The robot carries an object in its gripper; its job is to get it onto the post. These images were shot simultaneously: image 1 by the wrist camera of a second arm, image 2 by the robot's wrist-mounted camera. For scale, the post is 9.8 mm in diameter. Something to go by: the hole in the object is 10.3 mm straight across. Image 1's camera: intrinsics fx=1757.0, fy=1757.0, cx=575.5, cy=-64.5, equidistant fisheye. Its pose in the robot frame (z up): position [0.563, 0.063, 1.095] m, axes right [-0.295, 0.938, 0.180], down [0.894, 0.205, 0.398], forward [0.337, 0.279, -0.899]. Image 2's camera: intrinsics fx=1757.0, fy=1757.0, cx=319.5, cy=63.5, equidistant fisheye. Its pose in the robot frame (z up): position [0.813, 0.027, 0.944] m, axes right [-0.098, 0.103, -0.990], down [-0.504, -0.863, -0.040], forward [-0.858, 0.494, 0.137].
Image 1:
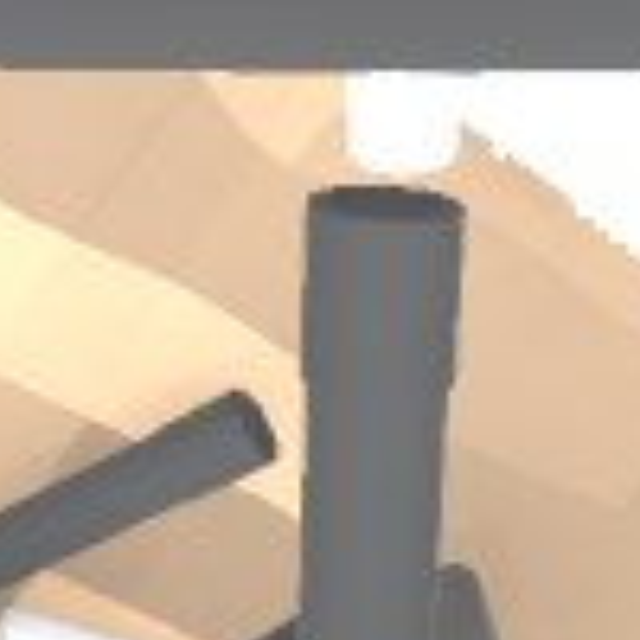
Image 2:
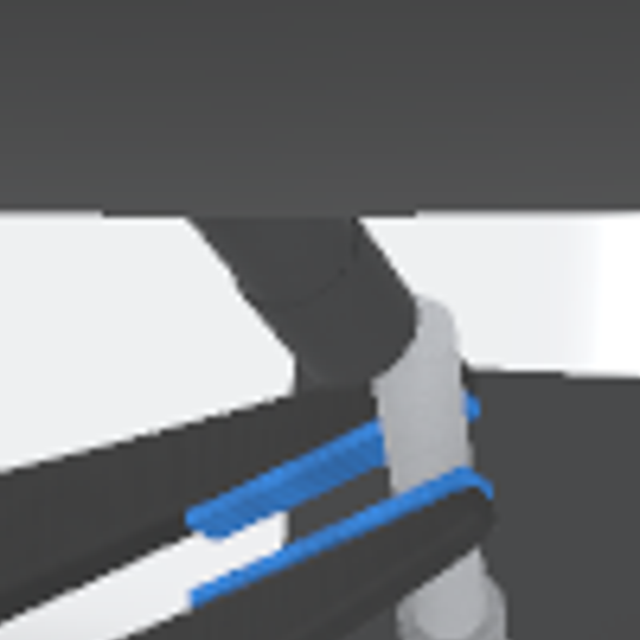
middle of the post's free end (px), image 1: [402, 149]
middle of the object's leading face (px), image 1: [385, 201]
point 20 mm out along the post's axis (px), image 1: [406, 335]
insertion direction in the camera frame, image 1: [0.02, -0.94, -0.34]
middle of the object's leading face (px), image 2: [357, 331]
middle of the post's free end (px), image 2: [410, 330]
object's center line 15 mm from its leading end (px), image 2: [299, 255]
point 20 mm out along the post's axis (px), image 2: [392, 209]
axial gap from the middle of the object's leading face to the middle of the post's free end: 2 mm
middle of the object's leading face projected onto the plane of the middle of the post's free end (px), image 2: [360, 344]
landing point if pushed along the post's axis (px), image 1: [385, 177]
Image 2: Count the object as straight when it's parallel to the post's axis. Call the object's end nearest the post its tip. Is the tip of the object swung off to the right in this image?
Yes.
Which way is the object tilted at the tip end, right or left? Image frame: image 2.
Right
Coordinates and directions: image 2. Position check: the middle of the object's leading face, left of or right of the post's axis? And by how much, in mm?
6 mm left
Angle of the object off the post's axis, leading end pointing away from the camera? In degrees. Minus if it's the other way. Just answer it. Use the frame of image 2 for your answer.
2
